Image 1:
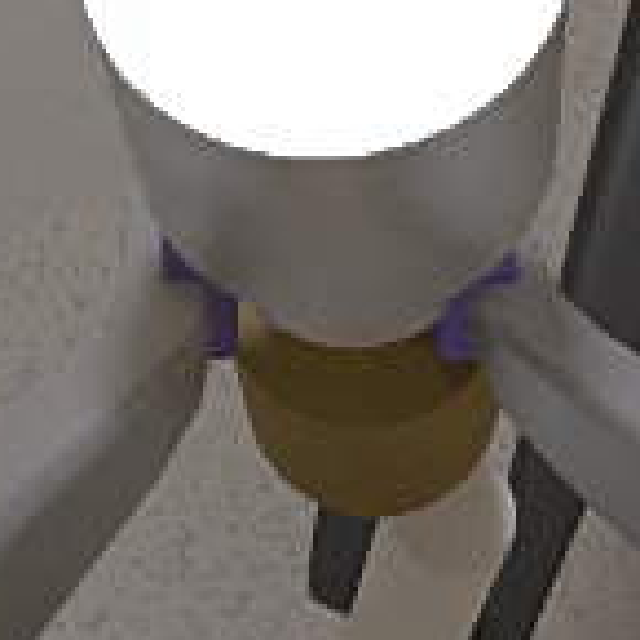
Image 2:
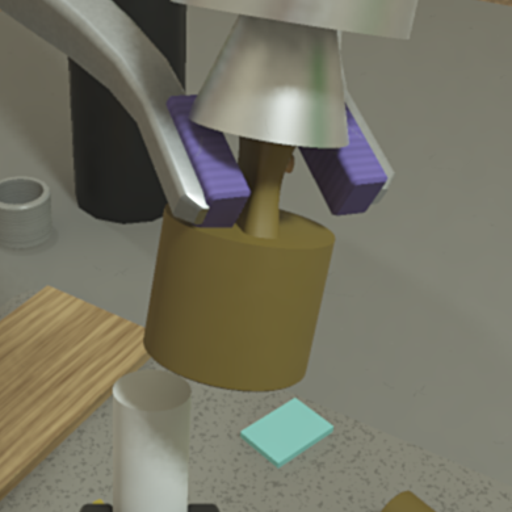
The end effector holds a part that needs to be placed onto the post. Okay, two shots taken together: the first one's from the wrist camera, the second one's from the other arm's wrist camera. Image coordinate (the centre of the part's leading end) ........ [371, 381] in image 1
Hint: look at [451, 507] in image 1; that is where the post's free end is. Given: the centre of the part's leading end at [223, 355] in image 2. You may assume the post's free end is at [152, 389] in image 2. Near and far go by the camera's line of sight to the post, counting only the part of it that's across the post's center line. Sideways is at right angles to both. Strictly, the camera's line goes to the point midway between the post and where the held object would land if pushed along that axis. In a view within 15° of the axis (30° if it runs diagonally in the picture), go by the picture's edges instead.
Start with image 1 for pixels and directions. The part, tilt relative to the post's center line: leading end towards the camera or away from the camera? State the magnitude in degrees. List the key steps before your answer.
Leading end at [371, 381]
50 mm back along its center line: [339, 89]
If it were straight, that would be at [455, 58]
The difference has a component of 62.9 px towards the camera
At about 11.86 px/mm, that's 62.9 / 11.86 = 5.3 mm
Its rear end leans asin(5.3 / 50) = 6° that way, so its leading end points away from the camera
Answer: away, 6°

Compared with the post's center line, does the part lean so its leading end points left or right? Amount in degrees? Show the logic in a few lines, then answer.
Leading end at [371, 381]
50 mm back along its center line: [339, 89]
If it were straight, that would be at [455, 58]
The difference has a component of 98.4 px left
At about 14.38 px/mm, that's 98.4 / 14.38 = 6.8 mm
Its rear end leans asin(6.8 / 50) = 8° that way, so its leading end points right
Answer: right, 8°

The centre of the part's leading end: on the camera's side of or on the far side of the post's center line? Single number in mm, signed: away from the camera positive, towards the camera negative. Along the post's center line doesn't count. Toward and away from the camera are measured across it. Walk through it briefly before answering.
Image 1: leading end at [371, 381], post at [451, 507]
Image 2: leading end at [223, 355], post at [152, 389]
Let g be the gap along the axis, d the offset away from image 1's camera, and s the offset to the right in image 1
s ≈ -10.1 mm
In image 1 it looks 6.3 mm out along the axis: 0.4 g + 0.91 d + 0.07 s = 6.3
In image 2 it looks 5.0 mm out along the axis: 0.85 g - 0.53 d = 5.0
Solving: g = 8.4 mm, d = 4.0 mm
Answer: +4.0
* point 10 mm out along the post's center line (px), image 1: [469, 460]
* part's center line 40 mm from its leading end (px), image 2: [278, 72]
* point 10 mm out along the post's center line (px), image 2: [153, 330]
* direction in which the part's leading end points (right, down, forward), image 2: [-0.15, 0.95, 0.27]
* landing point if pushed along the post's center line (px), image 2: [221, 405]
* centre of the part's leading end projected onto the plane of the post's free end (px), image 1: [360, 422]
